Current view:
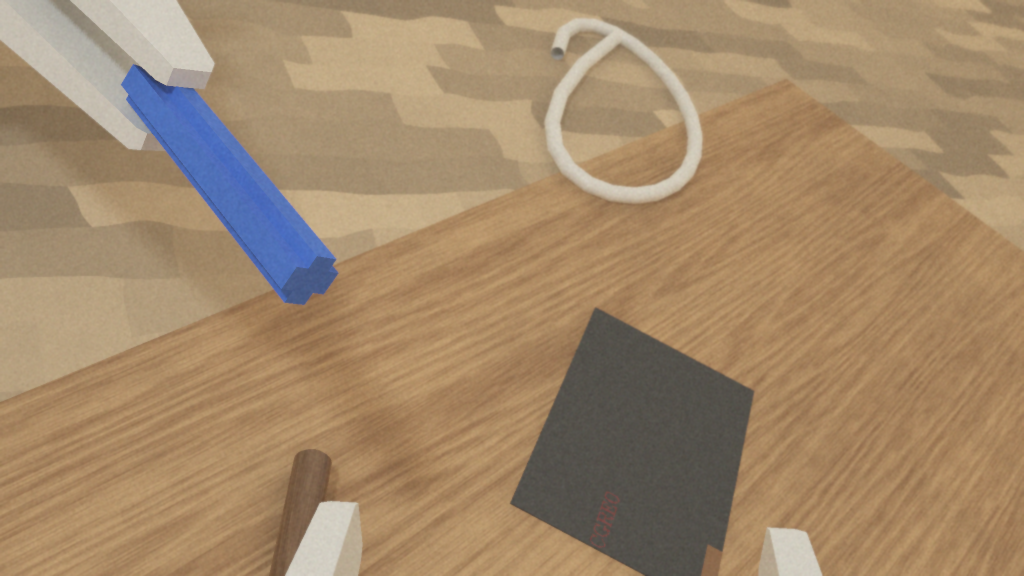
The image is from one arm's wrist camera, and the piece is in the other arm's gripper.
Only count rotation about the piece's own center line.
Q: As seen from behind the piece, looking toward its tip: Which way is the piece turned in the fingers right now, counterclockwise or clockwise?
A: counterclockwise

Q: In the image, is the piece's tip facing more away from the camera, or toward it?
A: toward

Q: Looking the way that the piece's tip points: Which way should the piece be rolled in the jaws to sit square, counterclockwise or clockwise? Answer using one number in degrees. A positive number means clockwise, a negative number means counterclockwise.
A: 10

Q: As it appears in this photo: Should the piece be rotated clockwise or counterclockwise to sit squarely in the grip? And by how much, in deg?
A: 10 degrees counterclockwise

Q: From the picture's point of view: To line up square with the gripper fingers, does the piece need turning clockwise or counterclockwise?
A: counterclockwise
